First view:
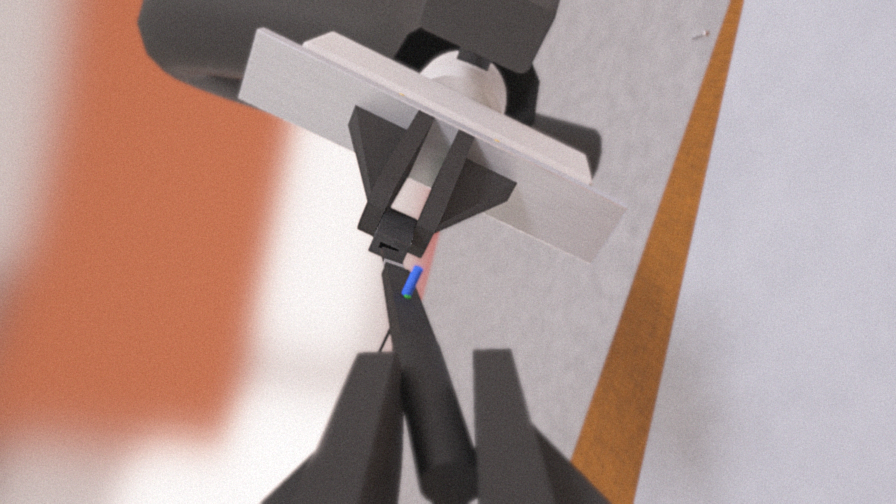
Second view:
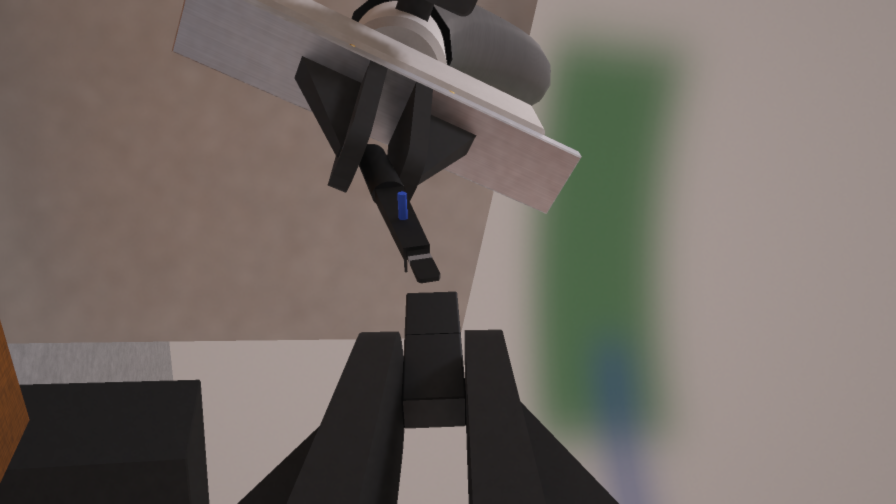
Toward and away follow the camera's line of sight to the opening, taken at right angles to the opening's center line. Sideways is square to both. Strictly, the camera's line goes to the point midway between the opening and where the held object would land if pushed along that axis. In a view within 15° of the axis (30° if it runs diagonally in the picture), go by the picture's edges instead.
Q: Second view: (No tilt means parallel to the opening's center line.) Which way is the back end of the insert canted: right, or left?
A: It's canted left.
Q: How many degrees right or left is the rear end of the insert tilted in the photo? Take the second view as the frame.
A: 13.3° left.
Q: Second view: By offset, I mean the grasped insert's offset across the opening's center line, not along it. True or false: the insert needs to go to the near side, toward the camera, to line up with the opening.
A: False
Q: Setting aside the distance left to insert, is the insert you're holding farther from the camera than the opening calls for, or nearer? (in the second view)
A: Nearer
